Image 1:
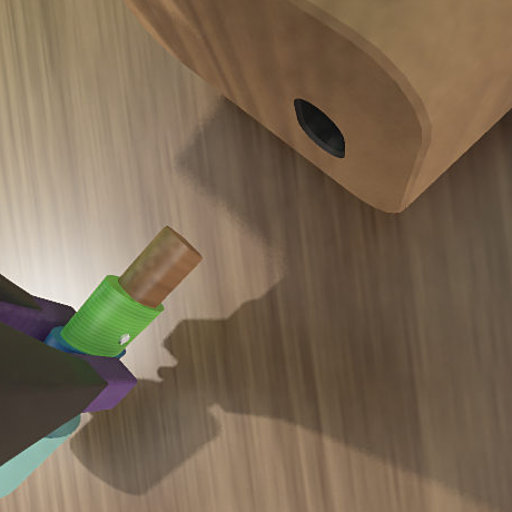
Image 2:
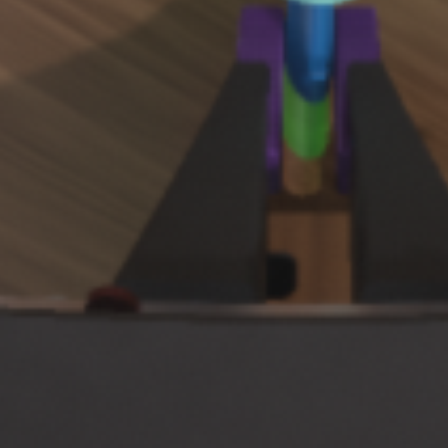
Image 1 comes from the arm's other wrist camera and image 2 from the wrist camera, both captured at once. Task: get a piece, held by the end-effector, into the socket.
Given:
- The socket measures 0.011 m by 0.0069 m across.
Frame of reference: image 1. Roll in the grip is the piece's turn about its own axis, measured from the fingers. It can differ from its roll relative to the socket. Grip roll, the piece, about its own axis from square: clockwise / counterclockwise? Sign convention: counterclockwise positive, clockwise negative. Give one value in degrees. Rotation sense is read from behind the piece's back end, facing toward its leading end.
+4.7
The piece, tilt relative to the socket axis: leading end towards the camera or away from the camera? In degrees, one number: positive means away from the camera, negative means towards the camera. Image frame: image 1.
-1.0
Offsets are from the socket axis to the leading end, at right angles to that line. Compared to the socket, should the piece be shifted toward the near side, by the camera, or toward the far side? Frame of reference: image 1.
Toward the near side, 3 mm.
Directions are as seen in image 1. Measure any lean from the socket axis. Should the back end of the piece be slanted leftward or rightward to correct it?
It should be slanted rightward.
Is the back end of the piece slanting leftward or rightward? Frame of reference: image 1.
It slants leftward.
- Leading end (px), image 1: (185, 242)
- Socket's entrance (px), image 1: (319, 130)
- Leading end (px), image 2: (301, 176)
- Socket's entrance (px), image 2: (274, 275)
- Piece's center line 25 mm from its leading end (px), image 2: (309, 38)
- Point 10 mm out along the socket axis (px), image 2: (273, 230)
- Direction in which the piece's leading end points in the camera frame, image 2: [-0.05, 0.85, 0.53]
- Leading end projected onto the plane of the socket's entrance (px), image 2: (301, 270)
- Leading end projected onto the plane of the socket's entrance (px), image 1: (293, 114)
